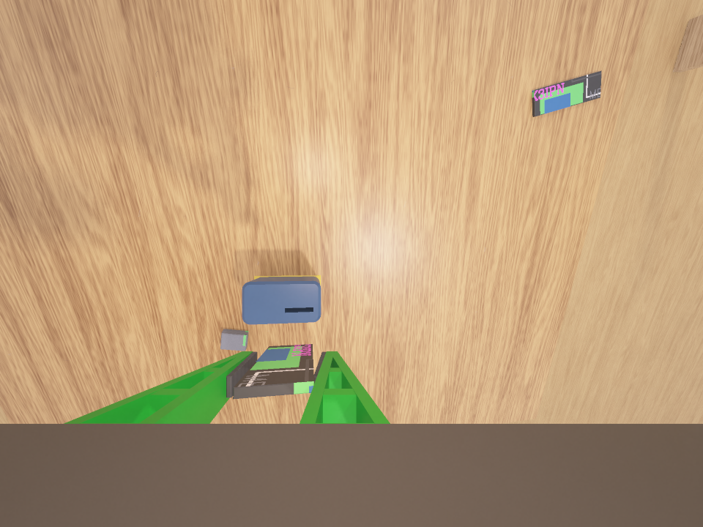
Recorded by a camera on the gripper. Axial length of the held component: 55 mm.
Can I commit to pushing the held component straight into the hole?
Not yet. Tilt the held component's tail end 9° toward the bottom of the picture, pivoting on its tip. Move the held component 3.7 mm toward the top of the picture. Then push it straight in.
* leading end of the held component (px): [291, 348]
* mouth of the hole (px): [299, 310]
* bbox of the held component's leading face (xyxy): [269, 343, 312, 352]
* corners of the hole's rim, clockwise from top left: [284, 308], [313, 307], [313, 311], [284, 312]
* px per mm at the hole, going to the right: 1.5
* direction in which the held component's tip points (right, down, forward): [-0.16, 0.15, 0.98]
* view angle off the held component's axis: 10°
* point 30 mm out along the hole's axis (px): [296, 320]
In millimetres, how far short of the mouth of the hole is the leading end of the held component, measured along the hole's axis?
Hard to tell when looking along the axis: roughly 48 to 67 mm. A look from the side would settle it.
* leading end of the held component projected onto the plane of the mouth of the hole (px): [299, 315]
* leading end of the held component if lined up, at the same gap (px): [291, 339]
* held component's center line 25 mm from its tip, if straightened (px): [285, 372]
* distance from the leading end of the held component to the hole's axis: 3.7 mm
